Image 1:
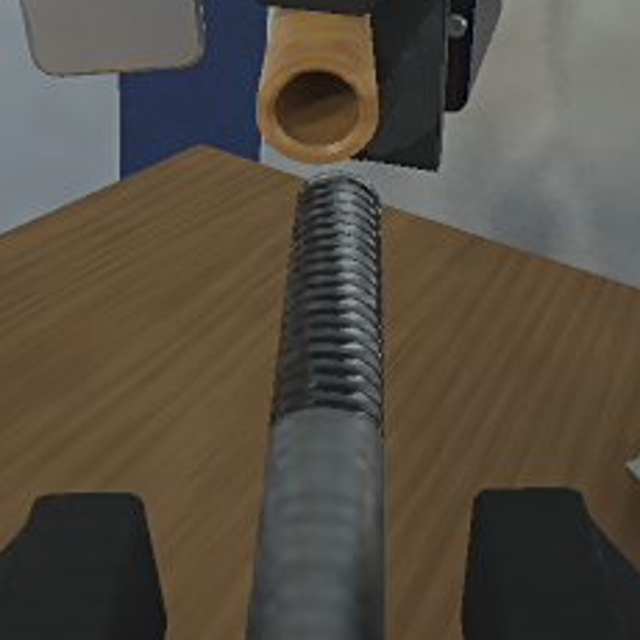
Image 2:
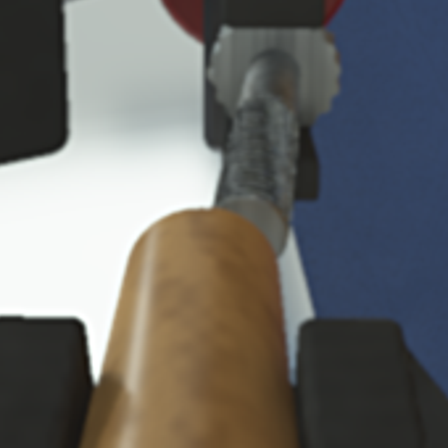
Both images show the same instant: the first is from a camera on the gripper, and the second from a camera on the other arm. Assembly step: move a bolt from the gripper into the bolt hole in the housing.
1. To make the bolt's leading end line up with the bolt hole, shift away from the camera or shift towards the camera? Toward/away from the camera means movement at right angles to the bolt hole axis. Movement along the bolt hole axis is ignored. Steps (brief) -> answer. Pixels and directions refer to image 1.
Image 1: tip at (338, 201), bolt hole at (317, 113)
Image 2: tip at (247, 233), bolt hole at (201, 278)
Let g be the gap along the axis, d the offset away from image 1's camera, and s the offset to the right in image 1
s ≈ 2.7 mm
In image 1 it looks 10.1 mm out along the axis: 0.49 g + 0.87 d - 0.02 s = 10.1
In image 2 it looks 5.0 mm across the axis (right is positive): 1.0 d + 0.09 s = 5.0
Solving: g = 12.3 mm, d = 4.8 mm
=> towards
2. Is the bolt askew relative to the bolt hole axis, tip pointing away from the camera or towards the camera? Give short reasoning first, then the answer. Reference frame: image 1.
If it were straight, the bolt would be seen about 36° from end-on
It's seen about 43° from end-on
Its rear end leans 43 - 36 = 7° away from the camera, so its tip points towards the camera
=> towards
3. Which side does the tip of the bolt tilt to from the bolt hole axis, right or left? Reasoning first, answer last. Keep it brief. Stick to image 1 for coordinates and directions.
Tip at (338, 201)
30 mm back along its center line: (325, 447)
If it were straight, that would be at (339, 419)
The difference has a component of 12.8 px left
At about 12.17 px/mm, that's 12.8 / 12.17 = 1.1 mm
Its rear end leans asin(1.1 / 30) = 2° that way, so its tip points right
=> right
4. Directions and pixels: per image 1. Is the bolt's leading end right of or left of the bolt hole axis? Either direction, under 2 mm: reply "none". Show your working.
Tip at (338, 201), bolt hole at (317, 113)
Gap along the axis ≈ 12.4 mm
Pushed straight in, it lands at (337, 145)
Its miss has a component of 21.3 px right
Scale that way ≈ 7.82 px/mm
Offset = 21.3 / 7.82 = 2.7 mm
=> right
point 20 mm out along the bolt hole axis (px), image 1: (313, 207)
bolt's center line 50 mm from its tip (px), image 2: (274, 74)
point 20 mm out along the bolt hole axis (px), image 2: (208, 181)
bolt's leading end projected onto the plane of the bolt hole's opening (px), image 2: (249, 302)
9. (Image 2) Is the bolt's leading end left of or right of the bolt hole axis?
right
